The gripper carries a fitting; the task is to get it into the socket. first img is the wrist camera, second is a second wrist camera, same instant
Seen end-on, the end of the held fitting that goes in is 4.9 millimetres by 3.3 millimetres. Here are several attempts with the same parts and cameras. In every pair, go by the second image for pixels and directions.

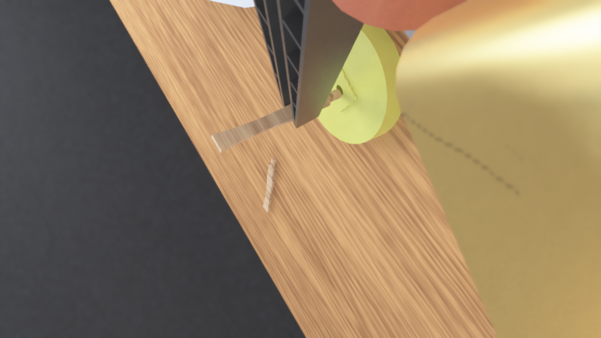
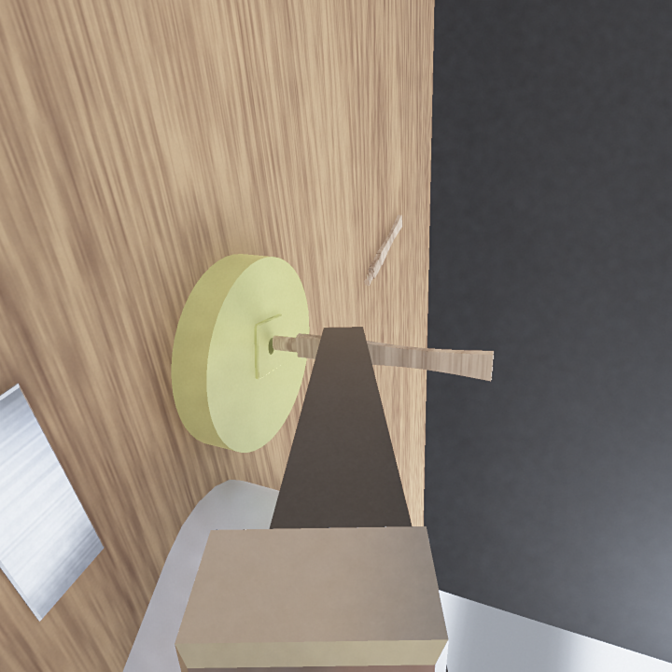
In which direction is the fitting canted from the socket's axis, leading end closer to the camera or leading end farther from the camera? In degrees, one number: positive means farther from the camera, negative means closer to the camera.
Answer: -1.8
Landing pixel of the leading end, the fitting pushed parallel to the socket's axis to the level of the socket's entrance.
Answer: (271, 342)
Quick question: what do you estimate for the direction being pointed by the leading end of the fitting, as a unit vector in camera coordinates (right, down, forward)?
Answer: [-0.94, -0.09, 0.32]
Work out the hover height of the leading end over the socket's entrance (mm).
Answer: 1.2 mm

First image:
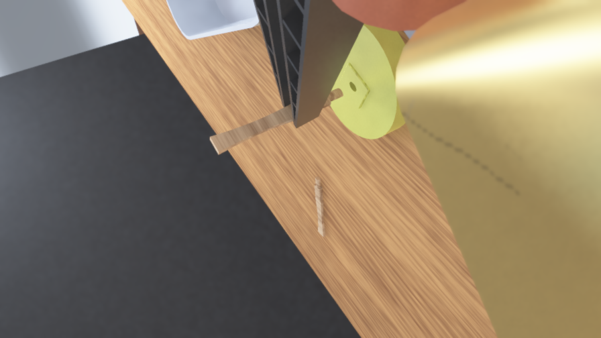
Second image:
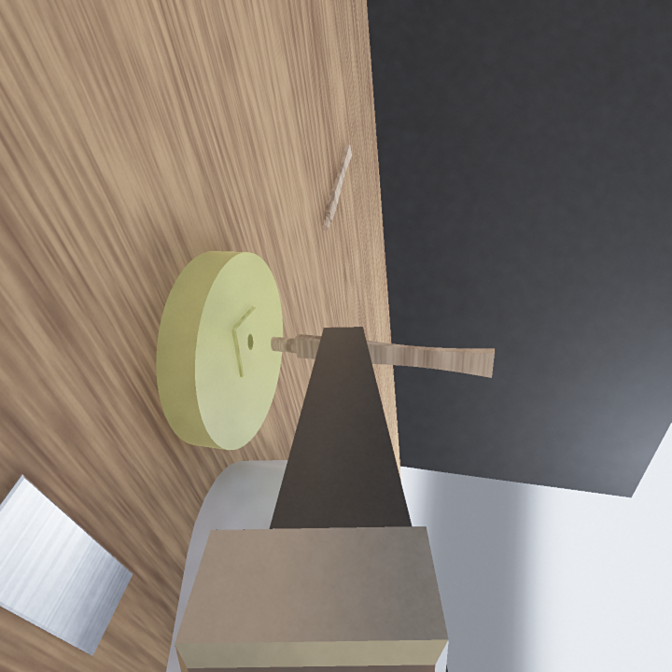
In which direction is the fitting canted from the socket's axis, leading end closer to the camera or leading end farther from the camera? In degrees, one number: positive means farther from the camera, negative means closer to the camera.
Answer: -0.3
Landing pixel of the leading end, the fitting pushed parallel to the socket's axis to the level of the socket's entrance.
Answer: (250, 341)
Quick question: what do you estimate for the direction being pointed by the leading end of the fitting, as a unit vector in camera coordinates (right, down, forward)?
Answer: [-0.97, -0.08, 0.24]
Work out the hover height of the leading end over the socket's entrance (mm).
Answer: 7.6 mm

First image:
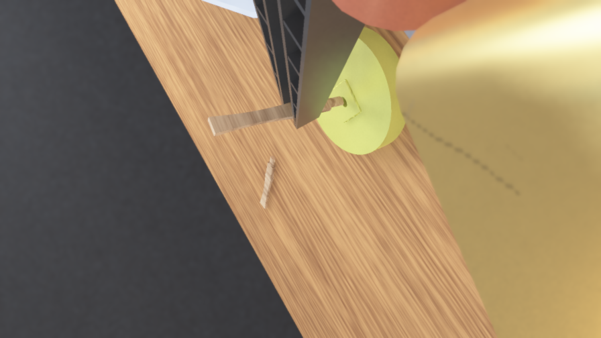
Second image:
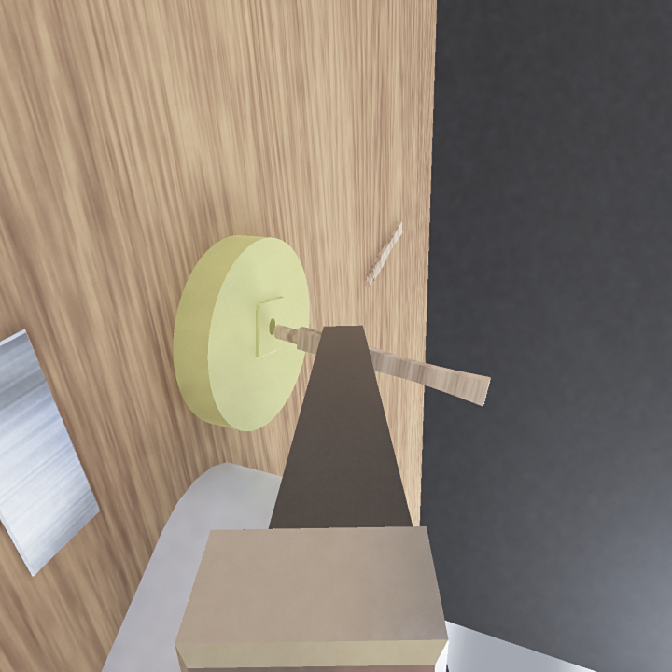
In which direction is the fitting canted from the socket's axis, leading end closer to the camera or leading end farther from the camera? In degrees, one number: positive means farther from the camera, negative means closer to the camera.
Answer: -1.8
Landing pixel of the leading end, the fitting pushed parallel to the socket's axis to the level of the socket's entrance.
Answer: (269, 330)
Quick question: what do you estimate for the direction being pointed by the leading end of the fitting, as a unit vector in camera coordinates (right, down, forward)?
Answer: [-0.91, -0.25, 0.32]
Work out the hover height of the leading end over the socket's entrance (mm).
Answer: 2.7 mm

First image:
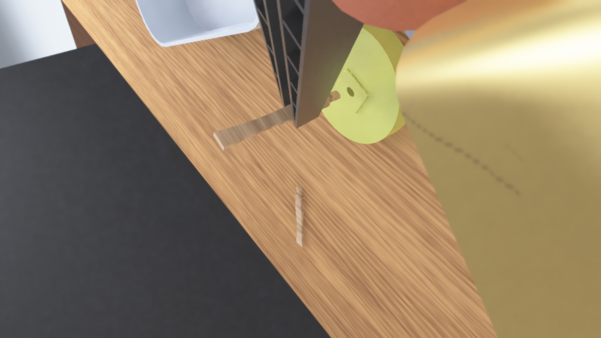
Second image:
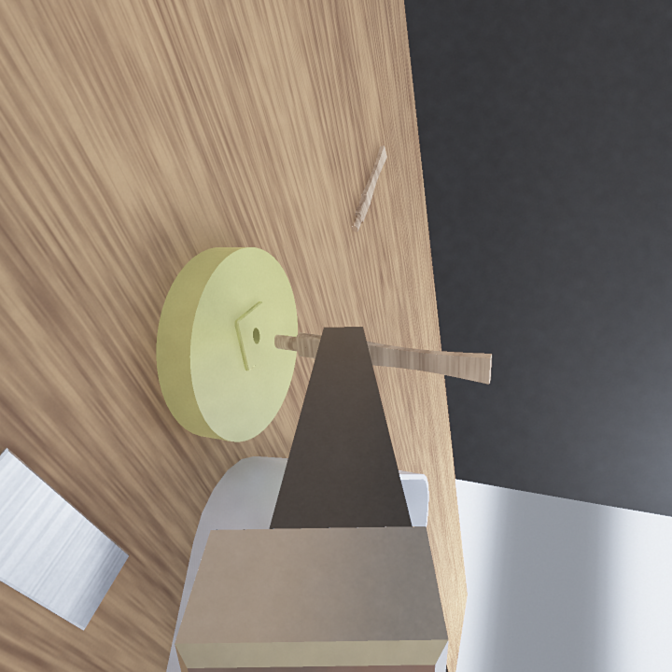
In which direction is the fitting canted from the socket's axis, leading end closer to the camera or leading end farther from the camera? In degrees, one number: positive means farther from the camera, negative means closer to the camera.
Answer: +1.0
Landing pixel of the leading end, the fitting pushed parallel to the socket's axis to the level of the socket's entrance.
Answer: (259, 340)
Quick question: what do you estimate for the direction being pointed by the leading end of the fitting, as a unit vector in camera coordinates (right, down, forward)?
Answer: [-0.92, -0.10, 0.39]
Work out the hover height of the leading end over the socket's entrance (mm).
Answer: 6.5 mm
